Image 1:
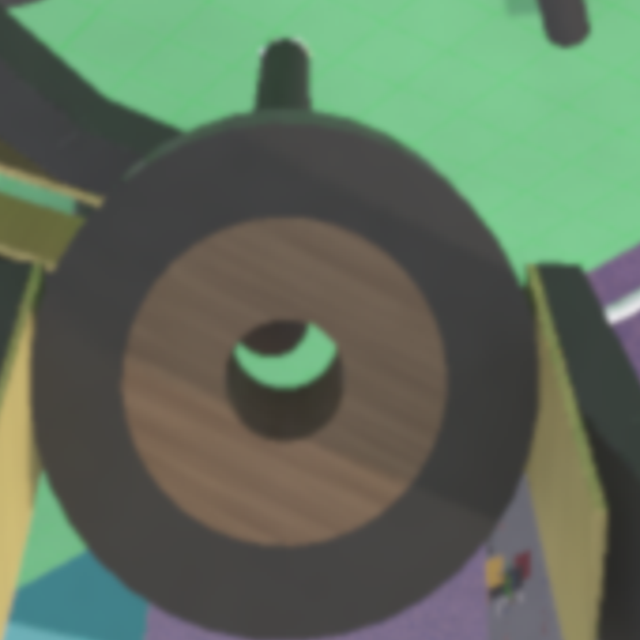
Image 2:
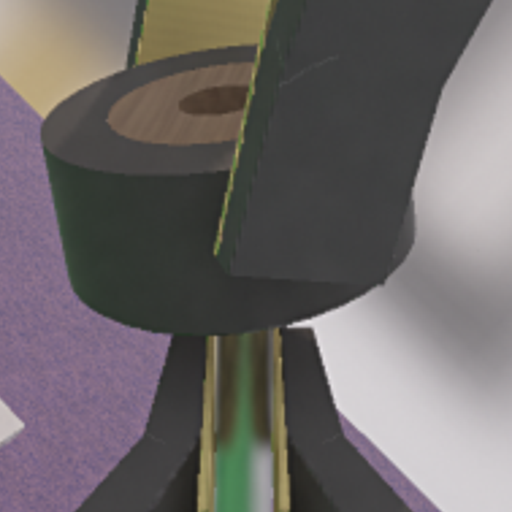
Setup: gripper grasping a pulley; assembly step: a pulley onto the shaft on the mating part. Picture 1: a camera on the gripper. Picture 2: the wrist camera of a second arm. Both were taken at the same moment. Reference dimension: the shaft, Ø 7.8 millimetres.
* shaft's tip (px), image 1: (270,320)
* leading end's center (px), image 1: (284,332)
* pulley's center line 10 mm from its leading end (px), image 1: (284,355)
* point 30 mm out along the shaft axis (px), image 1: (263,448)
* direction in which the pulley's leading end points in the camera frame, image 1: [-0.01, 0.05, 1.00]
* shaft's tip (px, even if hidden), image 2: (244,272)
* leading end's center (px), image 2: (242,245)
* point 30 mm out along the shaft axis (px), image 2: (245,39)
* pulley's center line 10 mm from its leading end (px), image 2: (231,171)
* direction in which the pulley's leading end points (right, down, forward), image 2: [0.13, 0.95, 0.29]
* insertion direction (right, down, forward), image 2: [0.00, 0.97, 0.26]
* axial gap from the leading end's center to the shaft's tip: 3.0 mm
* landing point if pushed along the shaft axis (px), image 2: (242,267)
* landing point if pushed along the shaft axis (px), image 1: (285,322)

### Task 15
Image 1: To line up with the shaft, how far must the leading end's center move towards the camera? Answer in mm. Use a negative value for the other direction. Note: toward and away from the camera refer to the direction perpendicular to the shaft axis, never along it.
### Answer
0.1

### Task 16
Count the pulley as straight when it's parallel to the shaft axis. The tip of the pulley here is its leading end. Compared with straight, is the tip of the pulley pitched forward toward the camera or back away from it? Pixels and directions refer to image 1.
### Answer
The tip is pitched back away from the camera.

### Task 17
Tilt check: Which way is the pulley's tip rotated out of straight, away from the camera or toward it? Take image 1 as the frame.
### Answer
The tip is rotated 8° away from the camera.

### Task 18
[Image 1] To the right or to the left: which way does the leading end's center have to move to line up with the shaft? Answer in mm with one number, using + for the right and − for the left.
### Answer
-1.5

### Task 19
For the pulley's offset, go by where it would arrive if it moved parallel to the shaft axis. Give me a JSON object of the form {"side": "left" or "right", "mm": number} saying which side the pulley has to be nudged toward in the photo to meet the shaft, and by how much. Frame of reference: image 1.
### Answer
{"side": "left", "mm": 1.5}

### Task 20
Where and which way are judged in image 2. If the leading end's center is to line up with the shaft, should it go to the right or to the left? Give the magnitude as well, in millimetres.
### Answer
0.3 mm right
